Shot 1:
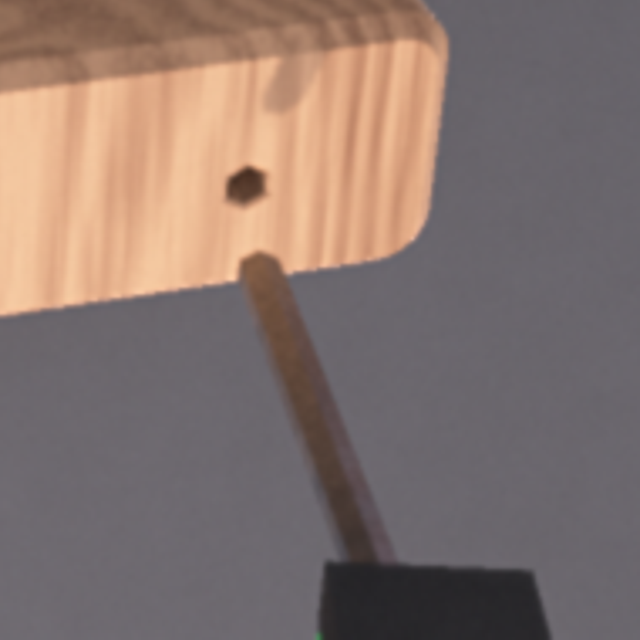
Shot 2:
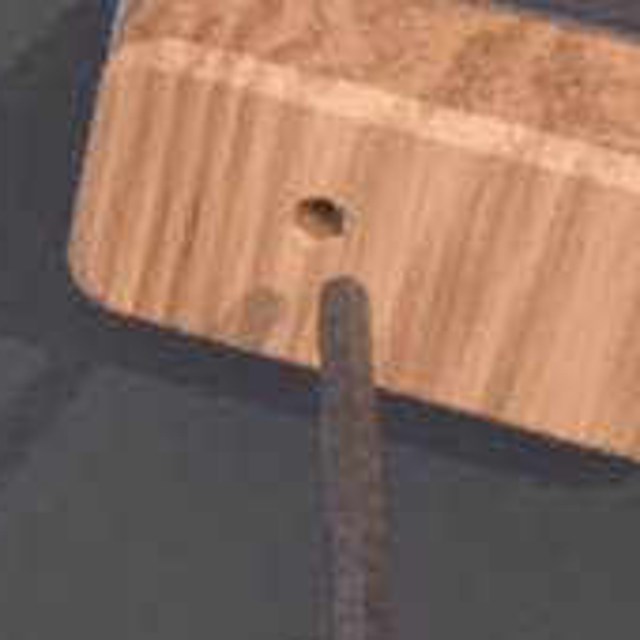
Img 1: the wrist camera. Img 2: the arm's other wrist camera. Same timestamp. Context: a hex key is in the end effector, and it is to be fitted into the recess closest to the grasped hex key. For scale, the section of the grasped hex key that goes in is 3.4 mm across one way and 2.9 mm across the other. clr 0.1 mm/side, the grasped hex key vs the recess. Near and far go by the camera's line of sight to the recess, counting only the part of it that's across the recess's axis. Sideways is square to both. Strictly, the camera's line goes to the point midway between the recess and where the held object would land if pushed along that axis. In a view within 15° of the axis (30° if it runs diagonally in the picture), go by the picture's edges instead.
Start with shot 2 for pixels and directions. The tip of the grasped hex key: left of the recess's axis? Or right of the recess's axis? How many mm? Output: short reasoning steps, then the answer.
Tip at [342, 293], recess at [318, 221]
Gap along the axis ≈ 7.8 mm
Pushed straight in, it lands at [354, 222]
Its miss has a component of 36.1 px right
Scale that way ≈ 15.84 px/mm
Offset = 36.1 / 15.84 = 2.3 mm
So: right, 2.3 mm

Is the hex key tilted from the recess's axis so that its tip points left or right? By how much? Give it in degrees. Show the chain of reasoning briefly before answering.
Tip at [342, 293]
20 mm back along its center line: [354, 527]
If it were straight, that would be at [308, 502]
The difference has a component of 50.4 px right
At about 18.43 px/mm, that's 50.4 / 18.43 = 2.7 mm
Its rear end leans asin(2.7 / 20) = 8° that way, so its tip points left
So: left, 8°

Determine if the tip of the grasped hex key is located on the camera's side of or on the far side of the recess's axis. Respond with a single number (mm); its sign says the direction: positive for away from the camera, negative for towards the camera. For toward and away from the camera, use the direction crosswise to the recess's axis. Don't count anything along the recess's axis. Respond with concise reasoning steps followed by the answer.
Shot 2: tip at [342, 293], recess at [318, 221]
Shot 1: tip at [257, 267], recess at [247, 187]
Let g be the gap along the axis, d the offset away from shot 2's camera, and s the offset to the right in shot 2
s ≈ 2.3 mm
In shot 2 it looks 4.0 mm out along the axis: 0.58 g + 0.82 d - 0.01 s = 4.0
In shot 1 it looks 5.1 mm out along the axis: 0.69 g - 0.66 d - 0.3 s = 5.1
Solving: g = 7.8 mm, d = -0.6 mm
So: -0.6

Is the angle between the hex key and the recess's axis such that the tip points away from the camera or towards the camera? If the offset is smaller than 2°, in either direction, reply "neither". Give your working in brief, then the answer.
Tip at [342, 293]
20 mm back along its center line: [354, 527]
If it were straight, that would be at [308, 502]
The difference has a component of 15.5 px away from the camera
At about 13.75 px/mm, that's 15.5 / 13.75 = 1.1 mm
Its rear end leans asin(1.1 / 20) = 3° that way, so its tip points towards the camera
So: towards
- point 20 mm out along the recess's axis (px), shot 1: [357, 373]
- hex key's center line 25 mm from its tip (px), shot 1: [353, 519]
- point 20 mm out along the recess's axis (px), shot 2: [282, 413]
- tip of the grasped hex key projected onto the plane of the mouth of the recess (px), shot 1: [218, 198]
